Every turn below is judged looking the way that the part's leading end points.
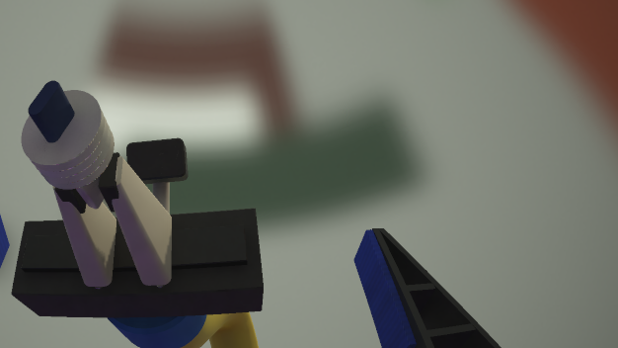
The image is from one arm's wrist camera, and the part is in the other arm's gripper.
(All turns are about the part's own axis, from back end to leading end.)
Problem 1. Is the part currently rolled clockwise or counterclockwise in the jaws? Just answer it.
Counterclockwise
